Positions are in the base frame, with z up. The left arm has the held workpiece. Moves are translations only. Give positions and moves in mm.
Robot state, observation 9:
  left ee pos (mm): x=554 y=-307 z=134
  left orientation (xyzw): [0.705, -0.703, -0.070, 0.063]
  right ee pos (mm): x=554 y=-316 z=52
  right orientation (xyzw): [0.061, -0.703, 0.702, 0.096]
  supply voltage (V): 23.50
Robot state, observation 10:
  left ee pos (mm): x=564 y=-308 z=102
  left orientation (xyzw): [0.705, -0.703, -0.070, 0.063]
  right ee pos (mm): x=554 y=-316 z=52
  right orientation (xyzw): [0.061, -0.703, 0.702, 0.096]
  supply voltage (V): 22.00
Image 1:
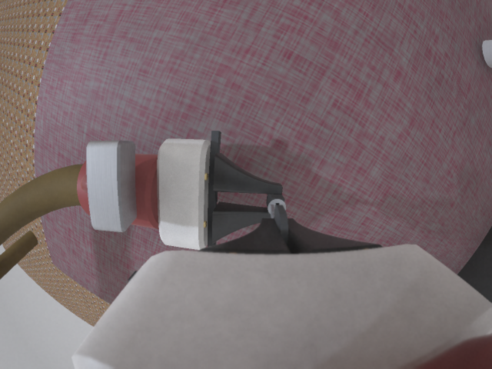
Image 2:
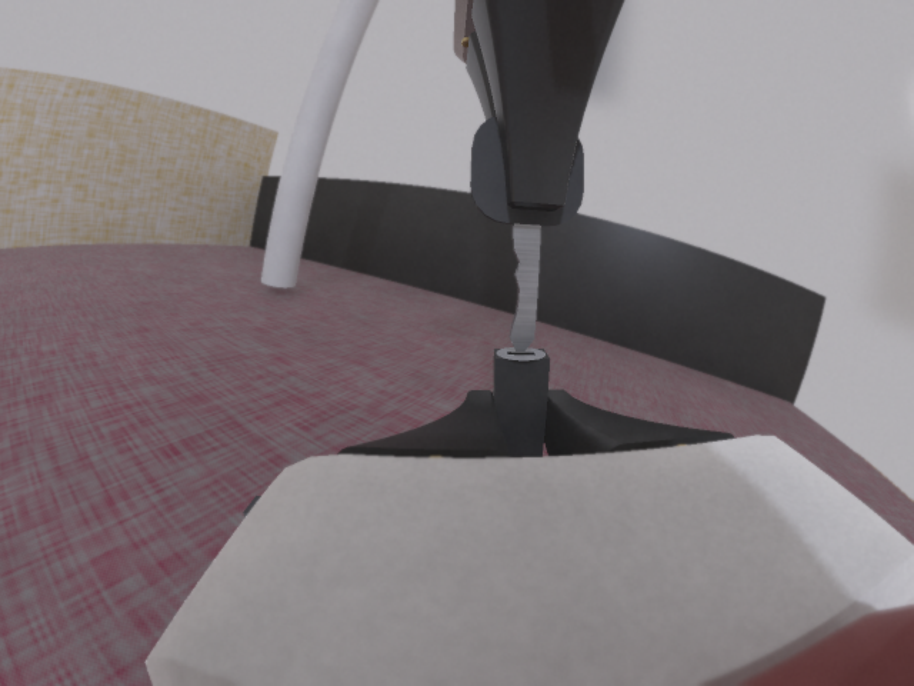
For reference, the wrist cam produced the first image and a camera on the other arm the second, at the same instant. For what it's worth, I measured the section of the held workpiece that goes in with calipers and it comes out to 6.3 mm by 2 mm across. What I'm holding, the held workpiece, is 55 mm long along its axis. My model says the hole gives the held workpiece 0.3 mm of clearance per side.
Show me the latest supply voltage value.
22.00 V

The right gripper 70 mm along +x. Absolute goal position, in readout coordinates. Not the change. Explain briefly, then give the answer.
Now at x=554 y=-316 z=52
Move by x=70 y=0 z=0
x: 554 + 70 = 624
y: -316 + 0 = -316
z: 52 + 0 = 52
So: x=624 y=-316 z=52

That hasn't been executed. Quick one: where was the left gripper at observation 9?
x=554 y=-307 z=134
